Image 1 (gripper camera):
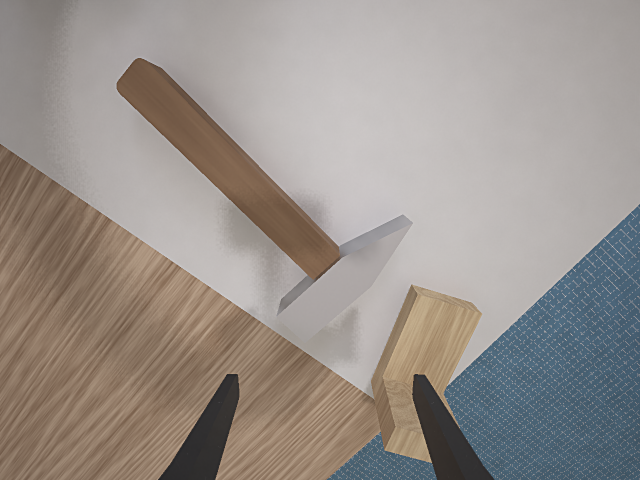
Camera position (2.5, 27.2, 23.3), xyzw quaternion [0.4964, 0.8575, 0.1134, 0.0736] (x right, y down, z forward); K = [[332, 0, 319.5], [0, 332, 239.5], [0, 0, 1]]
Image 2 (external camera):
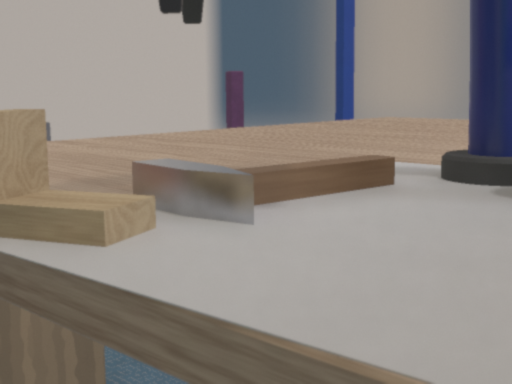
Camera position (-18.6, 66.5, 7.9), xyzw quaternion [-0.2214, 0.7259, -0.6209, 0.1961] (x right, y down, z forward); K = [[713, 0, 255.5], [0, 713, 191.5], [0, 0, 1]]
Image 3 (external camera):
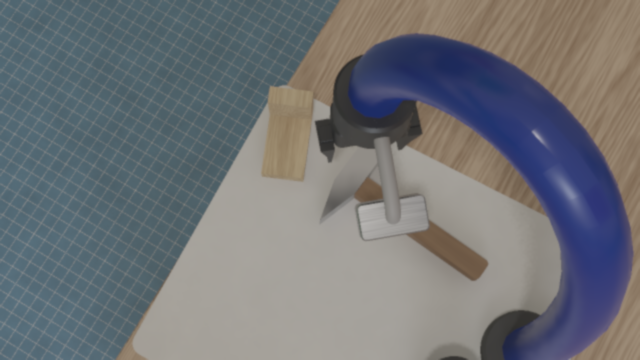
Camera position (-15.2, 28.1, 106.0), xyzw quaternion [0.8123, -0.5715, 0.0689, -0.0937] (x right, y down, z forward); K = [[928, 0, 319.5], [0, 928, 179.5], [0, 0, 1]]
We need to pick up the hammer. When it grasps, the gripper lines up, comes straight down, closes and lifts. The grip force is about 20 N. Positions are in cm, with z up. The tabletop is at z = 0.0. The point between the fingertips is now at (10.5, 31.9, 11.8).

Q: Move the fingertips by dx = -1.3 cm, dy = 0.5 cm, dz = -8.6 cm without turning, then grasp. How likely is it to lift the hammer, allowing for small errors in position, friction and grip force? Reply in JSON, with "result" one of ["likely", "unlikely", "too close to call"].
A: {"result": "unlikely"}

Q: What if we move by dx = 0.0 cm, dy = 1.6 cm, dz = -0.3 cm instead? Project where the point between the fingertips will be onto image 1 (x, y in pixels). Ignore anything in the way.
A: (359, 395)

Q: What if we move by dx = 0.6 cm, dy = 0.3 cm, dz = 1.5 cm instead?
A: (324, 426)

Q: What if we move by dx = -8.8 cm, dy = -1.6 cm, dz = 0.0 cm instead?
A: (414, 173)

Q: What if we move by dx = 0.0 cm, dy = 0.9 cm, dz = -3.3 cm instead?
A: (341, 347)
